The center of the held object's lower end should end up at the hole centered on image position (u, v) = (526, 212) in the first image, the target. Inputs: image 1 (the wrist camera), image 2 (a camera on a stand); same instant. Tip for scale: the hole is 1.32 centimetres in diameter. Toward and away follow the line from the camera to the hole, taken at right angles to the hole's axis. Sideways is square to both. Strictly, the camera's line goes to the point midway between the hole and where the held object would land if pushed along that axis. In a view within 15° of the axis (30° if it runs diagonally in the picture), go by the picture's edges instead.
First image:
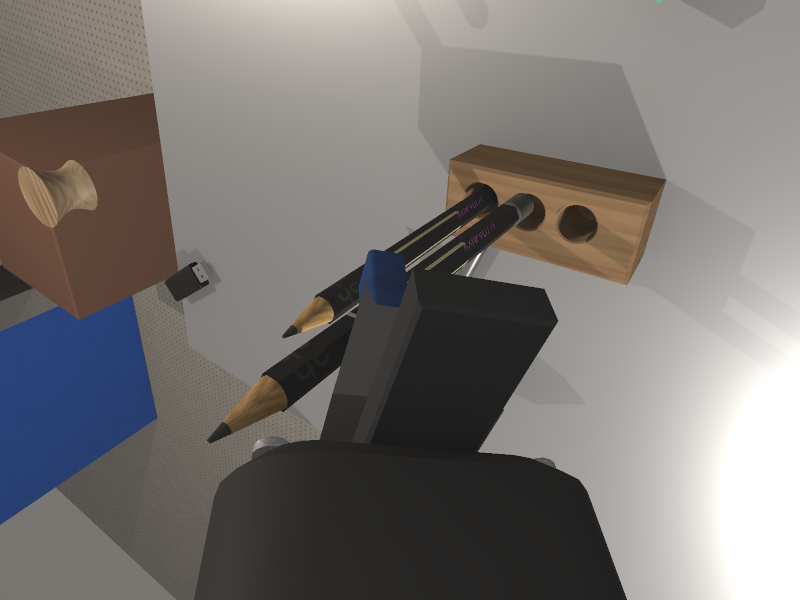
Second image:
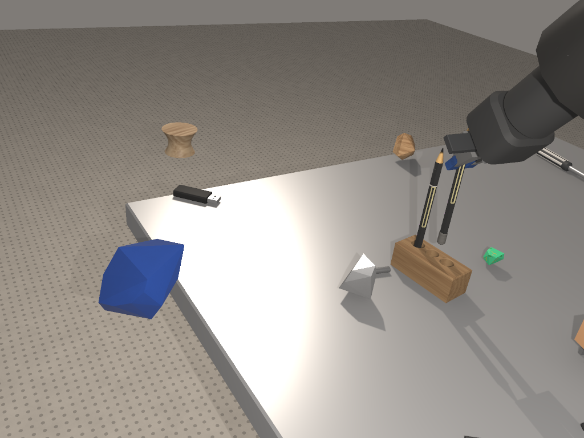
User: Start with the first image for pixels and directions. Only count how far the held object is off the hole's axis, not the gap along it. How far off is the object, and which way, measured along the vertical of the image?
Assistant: 6.8 mm toward the top
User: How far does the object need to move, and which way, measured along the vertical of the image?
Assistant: 6.8 mm toward the bottom
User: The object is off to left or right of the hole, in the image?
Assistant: Right
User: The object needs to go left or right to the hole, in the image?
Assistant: Left
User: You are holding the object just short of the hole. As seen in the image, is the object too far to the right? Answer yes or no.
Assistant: Yes
